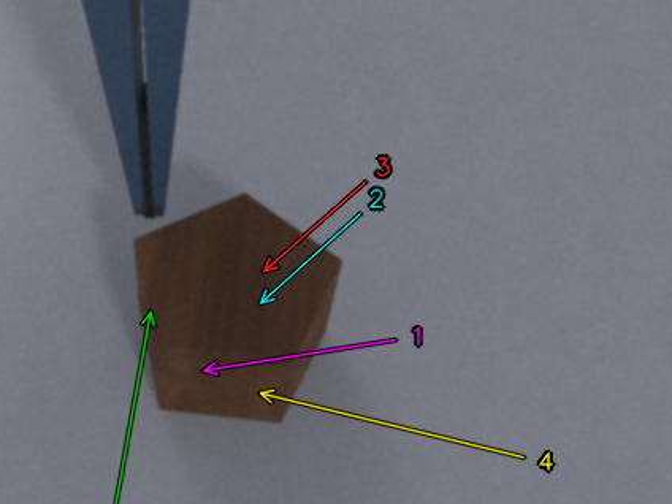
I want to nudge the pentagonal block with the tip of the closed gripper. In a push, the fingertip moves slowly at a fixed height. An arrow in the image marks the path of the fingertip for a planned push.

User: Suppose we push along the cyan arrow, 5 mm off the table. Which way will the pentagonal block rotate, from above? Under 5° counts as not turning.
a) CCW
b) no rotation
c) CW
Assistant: b
